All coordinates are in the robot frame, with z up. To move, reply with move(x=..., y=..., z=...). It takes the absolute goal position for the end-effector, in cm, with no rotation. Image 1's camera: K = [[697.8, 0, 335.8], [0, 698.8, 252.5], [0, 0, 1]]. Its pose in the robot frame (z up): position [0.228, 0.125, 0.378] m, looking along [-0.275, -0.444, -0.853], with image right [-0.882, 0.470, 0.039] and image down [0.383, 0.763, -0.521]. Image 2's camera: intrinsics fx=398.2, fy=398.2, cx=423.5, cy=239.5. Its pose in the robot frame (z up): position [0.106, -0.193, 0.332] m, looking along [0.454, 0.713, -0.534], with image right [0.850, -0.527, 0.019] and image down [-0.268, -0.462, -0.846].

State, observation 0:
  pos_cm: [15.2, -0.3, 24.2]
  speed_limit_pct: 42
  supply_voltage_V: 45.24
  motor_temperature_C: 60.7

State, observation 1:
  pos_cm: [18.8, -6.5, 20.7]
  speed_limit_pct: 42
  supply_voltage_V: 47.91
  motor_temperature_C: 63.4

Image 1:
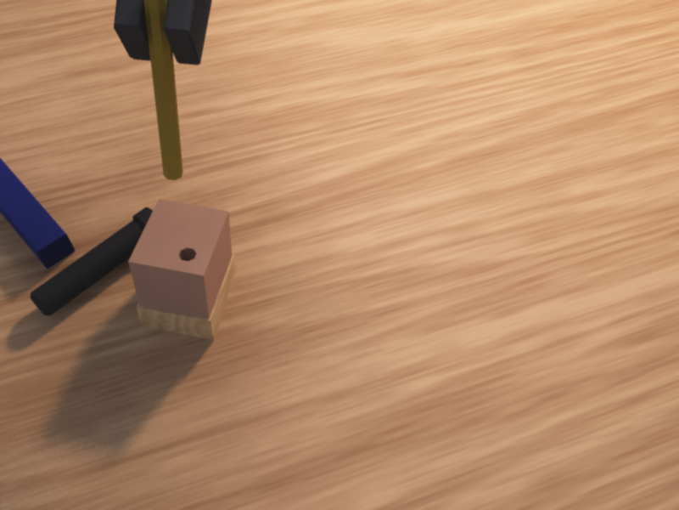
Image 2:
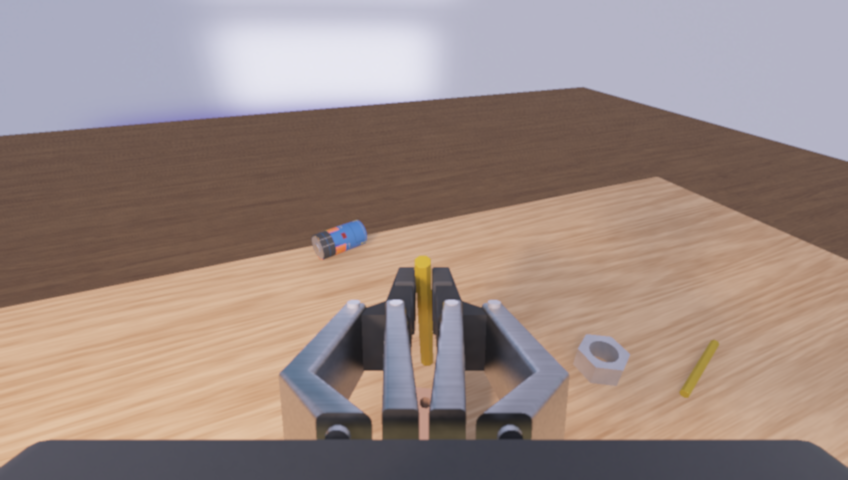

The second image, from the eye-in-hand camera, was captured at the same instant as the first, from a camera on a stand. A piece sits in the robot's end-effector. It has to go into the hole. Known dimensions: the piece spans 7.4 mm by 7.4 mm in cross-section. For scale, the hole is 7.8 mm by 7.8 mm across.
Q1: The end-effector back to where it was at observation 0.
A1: move(x=15.2, y=-0.3, z=24.2)

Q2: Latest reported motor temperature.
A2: 63.4 C

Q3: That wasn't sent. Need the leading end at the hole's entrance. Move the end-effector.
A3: move(x=19.2, y=-5.8, z=15.6)
